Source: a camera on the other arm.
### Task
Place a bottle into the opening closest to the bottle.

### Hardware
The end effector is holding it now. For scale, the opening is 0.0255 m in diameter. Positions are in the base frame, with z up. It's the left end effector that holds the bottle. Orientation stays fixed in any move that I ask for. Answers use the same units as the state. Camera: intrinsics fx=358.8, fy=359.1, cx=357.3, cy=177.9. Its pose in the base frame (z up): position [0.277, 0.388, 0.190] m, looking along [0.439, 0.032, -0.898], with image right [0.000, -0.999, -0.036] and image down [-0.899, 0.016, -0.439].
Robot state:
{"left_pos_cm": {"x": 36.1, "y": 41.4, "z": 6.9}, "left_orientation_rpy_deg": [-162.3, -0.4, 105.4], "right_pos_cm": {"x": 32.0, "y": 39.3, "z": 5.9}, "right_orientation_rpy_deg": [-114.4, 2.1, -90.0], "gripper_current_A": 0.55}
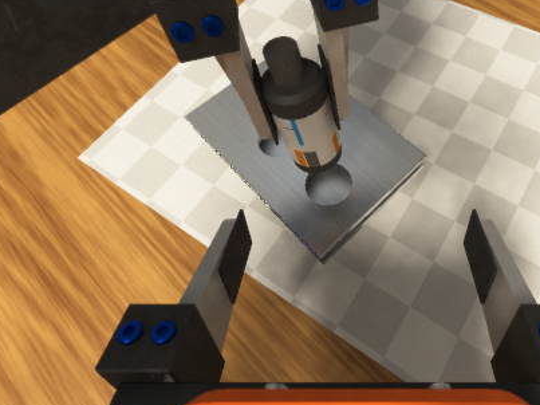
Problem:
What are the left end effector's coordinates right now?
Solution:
{"x": 36.1, "y": 41.4, "z": 6.9}

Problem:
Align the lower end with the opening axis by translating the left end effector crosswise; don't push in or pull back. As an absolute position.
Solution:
{"x": 35.9, "y": 41.2, "z": 6.9}

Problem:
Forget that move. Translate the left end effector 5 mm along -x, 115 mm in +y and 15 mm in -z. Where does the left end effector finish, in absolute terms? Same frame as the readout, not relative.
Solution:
{"x": 35.6, "y": 52.9, "z": 5.4}
